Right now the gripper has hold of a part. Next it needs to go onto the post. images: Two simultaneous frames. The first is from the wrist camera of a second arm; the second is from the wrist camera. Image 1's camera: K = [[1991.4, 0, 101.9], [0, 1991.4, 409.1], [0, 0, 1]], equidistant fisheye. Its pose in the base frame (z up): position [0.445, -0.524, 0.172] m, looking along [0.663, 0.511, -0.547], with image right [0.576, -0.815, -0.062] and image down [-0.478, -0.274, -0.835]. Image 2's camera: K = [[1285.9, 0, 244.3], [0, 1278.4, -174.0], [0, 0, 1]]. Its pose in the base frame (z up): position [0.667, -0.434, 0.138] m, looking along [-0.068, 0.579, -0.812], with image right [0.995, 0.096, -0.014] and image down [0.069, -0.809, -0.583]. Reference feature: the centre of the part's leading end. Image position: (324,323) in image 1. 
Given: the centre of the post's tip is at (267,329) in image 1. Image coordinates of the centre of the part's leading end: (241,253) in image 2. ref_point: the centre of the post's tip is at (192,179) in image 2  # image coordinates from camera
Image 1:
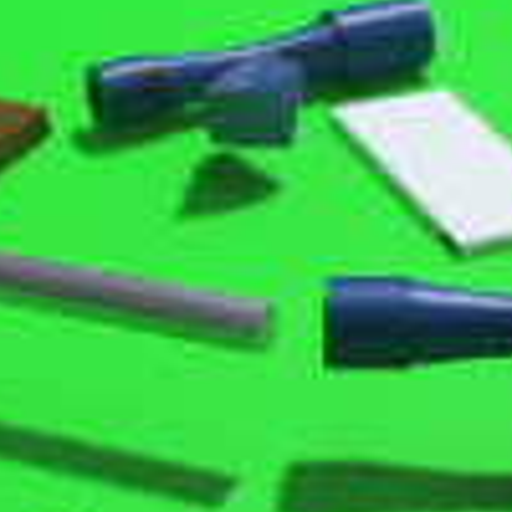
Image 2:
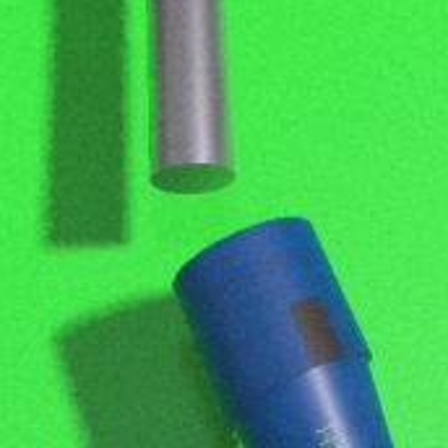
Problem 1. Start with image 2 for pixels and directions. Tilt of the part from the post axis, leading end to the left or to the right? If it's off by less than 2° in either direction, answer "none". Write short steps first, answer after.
Leading end at (241,253)
10 mm back along its center line: (286,360)
If it were straight, that would be at (248,370)
The difference has a component of 38.7 px to the right
At about 11.66 px/mm, that's 38.7 / 11.66 = 3.3 mm
Its tail end leans asin(3.3 / 10) = 19° that way, so its leading end points to the left
Final answer: left
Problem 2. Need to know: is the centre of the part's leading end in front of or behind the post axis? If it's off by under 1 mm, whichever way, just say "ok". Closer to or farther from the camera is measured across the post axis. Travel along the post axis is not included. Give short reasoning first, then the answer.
Image 2: leading end at (241,253), post at (192,179)
Image 1: leading end at (324,323), post at (267,329)
Let g be the gap along the axis, d the offset away from image 2's camera, and s the offset to the right in image 2
s ≈ 4.2 mm
In image 2 it looks 6.7 mm out along the axis: 0.94 g + 0.35 d - 0.01 s = 6.7
In image 1 it looks -2.5 mm across the axis (down is positive): 0.85 d - 0.53 s = -2.5
Solving: g = 7.3 mm, d = -0.3 mm
Final answer: ok
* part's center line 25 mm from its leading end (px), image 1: (494,325)
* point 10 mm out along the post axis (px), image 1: (331,342)
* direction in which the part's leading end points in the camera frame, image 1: [-0.99, -0.01, 0.14]
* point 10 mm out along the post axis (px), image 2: (196,287)
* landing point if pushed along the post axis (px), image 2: (237,175)
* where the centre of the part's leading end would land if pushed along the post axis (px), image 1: (278,314)
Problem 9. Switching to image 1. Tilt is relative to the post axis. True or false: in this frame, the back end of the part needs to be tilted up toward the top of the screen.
False
